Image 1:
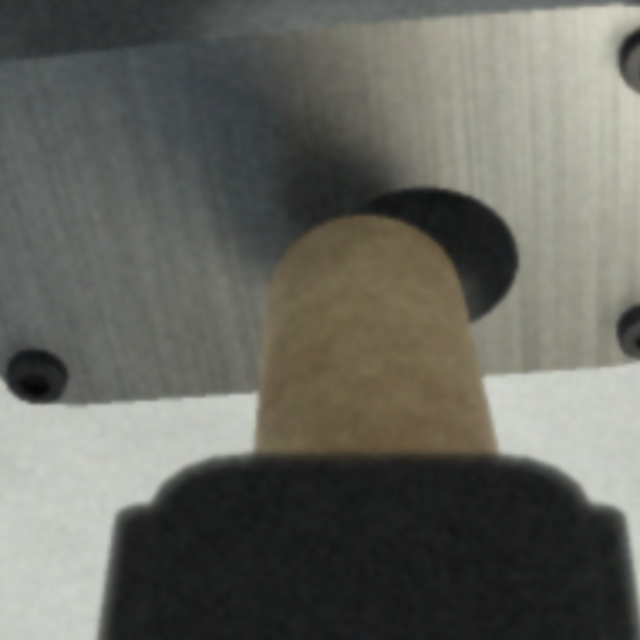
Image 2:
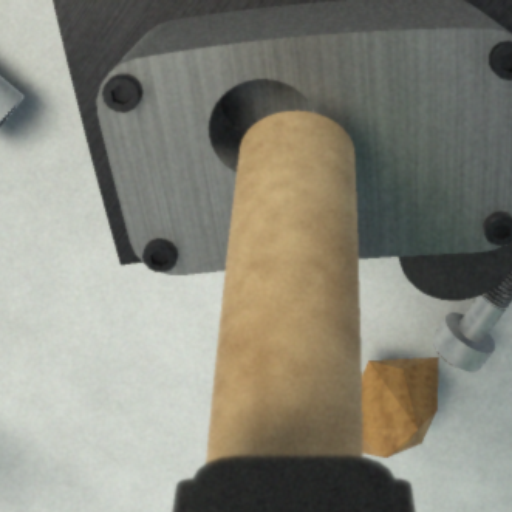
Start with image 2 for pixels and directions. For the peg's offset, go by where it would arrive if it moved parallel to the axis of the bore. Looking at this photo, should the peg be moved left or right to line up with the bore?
It should be moved left.
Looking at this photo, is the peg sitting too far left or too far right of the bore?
It's sitting too far right.
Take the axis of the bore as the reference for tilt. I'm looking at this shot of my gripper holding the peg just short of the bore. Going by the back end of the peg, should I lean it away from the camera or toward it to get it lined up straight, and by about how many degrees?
Toward the camera, 20°
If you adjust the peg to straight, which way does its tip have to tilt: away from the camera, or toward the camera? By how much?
Away from the camera, 20 degrees
